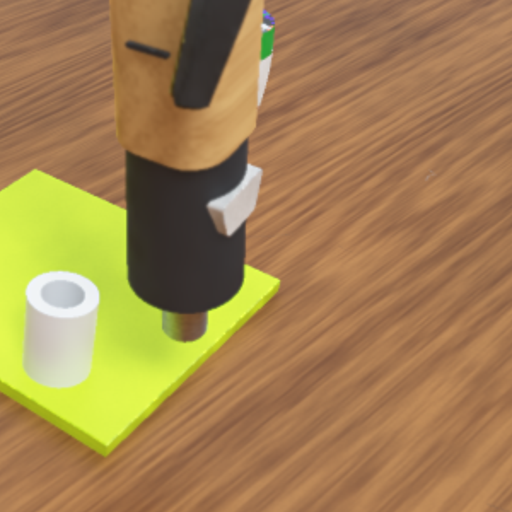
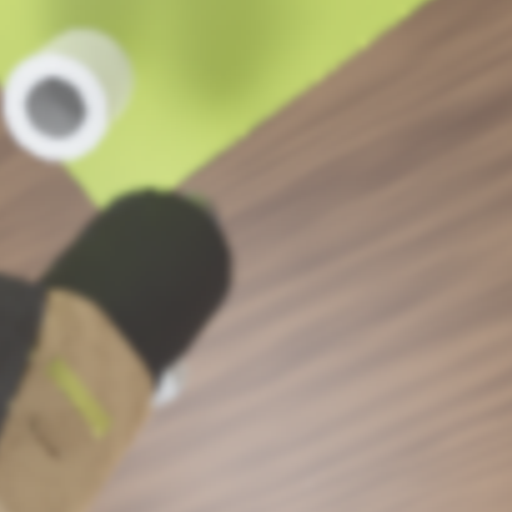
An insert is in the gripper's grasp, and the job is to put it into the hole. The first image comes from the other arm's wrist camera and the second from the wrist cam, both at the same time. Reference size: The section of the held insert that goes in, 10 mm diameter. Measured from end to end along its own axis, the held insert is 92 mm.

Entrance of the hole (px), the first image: (62, 293)
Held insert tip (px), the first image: (184, 326)
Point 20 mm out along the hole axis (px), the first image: (69, 225)
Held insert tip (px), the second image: (194, 218)
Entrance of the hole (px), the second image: (55, 108)
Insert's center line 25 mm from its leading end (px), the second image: (143, 280)
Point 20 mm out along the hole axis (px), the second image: (22, 140)
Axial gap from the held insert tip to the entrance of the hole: 1 mm
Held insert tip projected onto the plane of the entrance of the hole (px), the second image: (195, 215)
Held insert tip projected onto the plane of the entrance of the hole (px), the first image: (183, 331)
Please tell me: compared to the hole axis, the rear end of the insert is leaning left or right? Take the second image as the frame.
Left
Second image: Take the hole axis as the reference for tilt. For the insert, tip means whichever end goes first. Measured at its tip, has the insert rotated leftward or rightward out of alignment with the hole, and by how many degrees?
Rightward, 10°
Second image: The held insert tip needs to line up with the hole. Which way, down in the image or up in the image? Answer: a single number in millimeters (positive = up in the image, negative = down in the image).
18
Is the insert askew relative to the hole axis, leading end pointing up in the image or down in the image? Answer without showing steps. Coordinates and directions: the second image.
Up
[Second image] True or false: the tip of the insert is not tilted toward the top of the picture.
False
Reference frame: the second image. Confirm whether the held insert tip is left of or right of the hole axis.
Right
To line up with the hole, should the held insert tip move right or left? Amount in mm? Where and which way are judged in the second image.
23 mm left
